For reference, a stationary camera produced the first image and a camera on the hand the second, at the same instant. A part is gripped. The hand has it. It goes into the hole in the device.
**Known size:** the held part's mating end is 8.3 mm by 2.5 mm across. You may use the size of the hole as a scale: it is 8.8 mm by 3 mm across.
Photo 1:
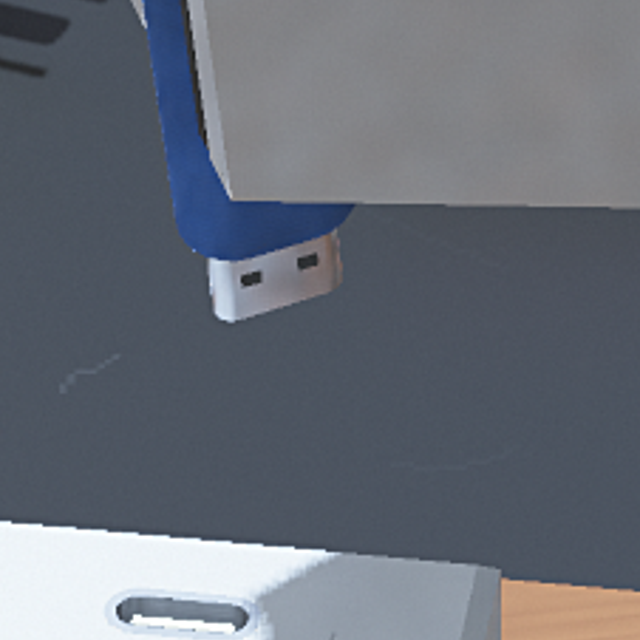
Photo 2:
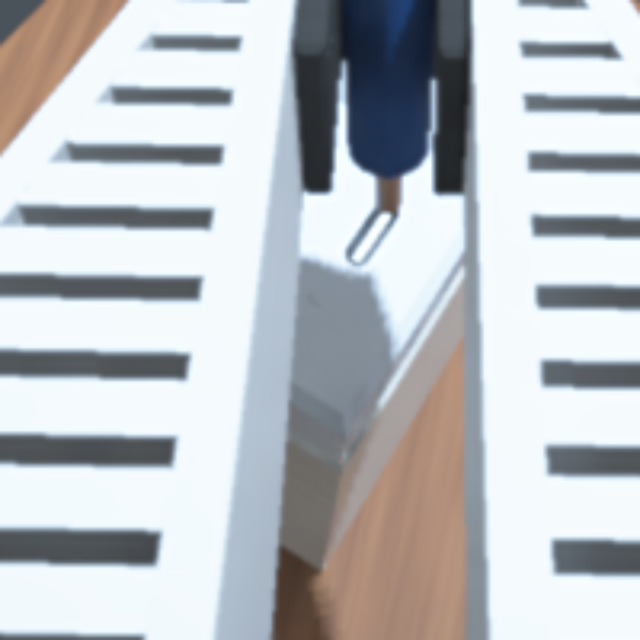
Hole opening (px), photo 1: (182, 615)
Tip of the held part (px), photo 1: (278, 295)
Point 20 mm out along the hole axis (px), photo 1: (166, 371)
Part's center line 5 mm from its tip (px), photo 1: (270, 237)
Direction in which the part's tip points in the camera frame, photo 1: [0.10, 0.68, 0.72]
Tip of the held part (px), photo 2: (389, 177)
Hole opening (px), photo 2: (372, 232)
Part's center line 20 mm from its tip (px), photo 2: (389, 26)
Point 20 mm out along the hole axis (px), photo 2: (390, 131)
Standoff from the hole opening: 24.1 mm
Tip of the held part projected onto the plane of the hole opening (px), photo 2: (366, 297)
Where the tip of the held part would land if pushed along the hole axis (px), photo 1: (291, 591)

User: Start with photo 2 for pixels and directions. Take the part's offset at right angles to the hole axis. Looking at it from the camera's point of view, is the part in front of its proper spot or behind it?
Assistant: front

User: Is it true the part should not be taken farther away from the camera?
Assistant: No

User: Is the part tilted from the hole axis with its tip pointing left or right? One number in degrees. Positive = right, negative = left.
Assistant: 6

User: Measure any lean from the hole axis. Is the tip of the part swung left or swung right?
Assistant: It's swung right.

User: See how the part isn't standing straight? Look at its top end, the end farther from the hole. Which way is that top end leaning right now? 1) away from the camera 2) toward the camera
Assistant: 1

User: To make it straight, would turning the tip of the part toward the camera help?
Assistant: No

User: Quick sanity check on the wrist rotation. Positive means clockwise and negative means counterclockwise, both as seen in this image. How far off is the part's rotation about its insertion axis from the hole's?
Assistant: -29°

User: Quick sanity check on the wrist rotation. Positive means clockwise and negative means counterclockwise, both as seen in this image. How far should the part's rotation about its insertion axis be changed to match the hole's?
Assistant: 29°

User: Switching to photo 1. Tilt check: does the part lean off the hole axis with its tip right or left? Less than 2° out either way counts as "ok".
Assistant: Right

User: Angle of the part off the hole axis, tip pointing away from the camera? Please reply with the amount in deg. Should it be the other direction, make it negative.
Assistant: 7

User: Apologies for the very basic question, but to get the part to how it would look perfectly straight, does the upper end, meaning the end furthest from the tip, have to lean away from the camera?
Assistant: Yes

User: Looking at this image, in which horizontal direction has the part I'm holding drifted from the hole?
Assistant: To the right.
